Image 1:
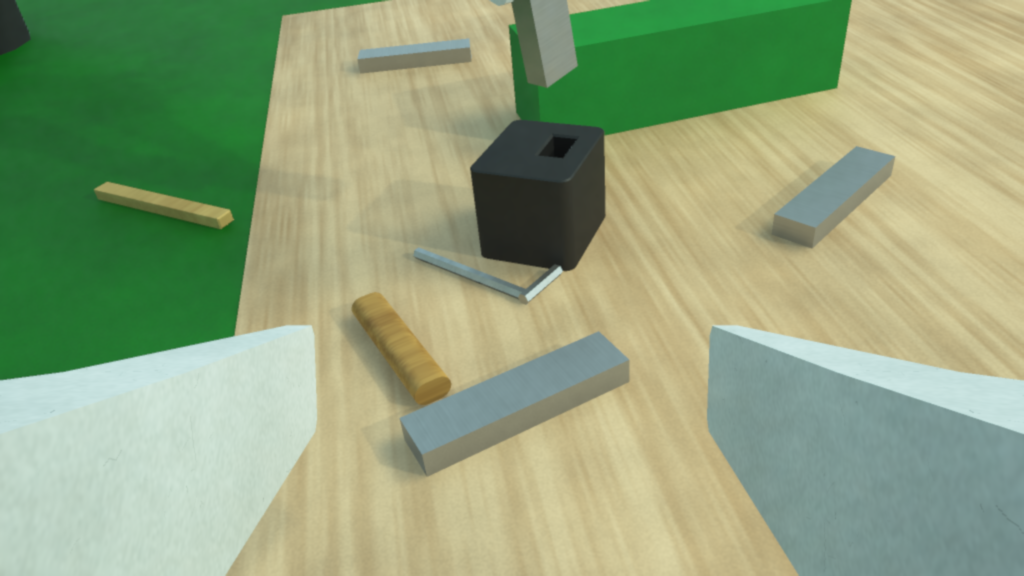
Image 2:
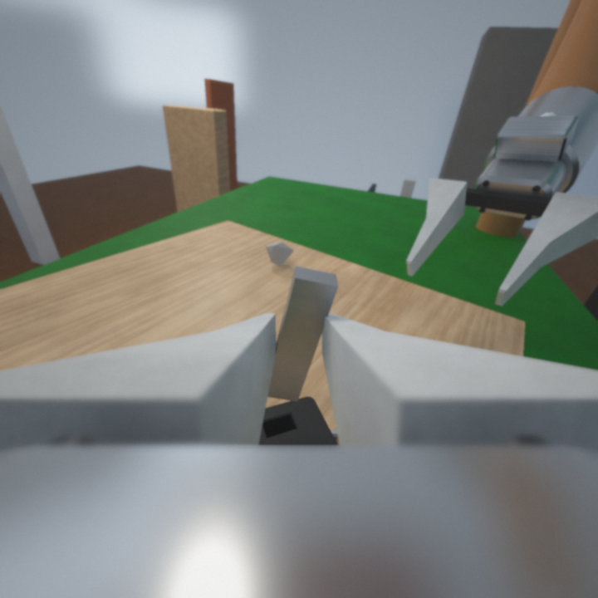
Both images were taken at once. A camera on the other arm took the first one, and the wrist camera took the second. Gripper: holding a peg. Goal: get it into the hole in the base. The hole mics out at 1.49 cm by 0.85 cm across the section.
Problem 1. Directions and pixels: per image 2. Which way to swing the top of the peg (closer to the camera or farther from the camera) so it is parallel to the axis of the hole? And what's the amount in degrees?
farther, 1.2 degrees
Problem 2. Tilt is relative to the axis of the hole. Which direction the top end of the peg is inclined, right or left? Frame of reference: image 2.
It is inclined to the right.
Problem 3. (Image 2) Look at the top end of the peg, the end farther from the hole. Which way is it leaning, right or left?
Right
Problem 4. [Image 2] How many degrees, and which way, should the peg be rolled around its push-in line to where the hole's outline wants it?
21.8° counterclockwise.
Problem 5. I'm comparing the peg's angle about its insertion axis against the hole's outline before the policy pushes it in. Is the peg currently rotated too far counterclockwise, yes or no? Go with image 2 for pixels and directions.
No.
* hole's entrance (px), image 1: (557, 145)
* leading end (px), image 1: (552, 74)
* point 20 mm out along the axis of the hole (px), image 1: (554, 87)
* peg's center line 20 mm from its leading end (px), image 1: (541, 12)
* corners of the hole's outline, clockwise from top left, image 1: (553, 134), (577, 136), (561, 157), (537, 154)
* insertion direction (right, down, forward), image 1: [0.08, 0.80, 0.59]
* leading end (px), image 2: (281, 391)
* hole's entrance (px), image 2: (279, 424)
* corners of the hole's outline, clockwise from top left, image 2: (262, 421), (290, 413), (296, 427), (267, 436)
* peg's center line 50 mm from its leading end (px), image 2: (309, 300)
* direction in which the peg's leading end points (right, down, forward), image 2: [-0.22, 0.81, 0.55]
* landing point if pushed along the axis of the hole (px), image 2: (279, 424)
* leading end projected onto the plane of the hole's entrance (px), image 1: (556, 145)
